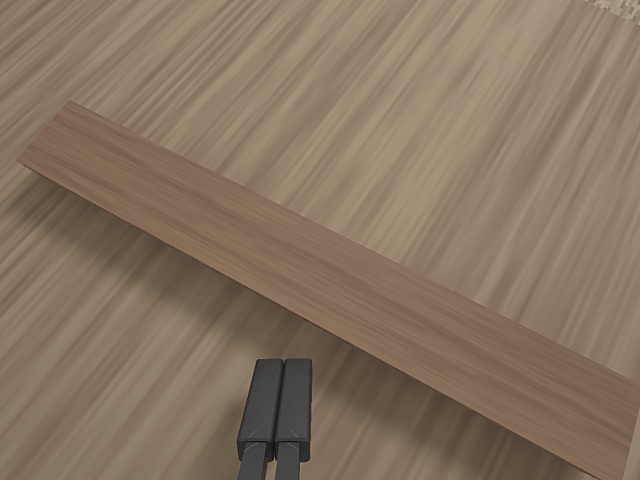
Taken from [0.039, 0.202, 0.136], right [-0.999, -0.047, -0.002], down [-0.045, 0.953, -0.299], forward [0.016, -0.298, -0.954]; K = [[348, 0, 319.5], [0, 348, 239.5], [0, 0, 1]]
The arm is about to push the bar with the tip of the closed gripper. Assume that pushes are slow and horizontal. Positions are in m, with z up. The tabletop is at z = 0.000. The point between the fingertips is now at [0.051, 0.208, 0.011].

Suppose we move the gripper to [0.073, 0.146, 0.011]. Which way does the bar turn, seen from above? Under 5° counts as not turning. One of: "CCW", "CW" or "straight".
CW

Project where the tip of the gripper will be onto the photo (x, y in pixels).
[239, 197]

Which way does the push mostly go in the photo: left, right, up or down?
up

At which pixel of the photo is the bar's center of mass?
[299, 266]

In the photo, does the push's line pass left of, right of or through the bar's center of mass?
Left of it

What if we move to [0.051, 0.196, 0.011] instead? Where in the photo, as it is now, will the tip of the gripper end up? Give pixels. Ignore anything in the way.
[287, 331]

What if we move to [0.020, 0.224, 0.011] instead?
[377, 424]
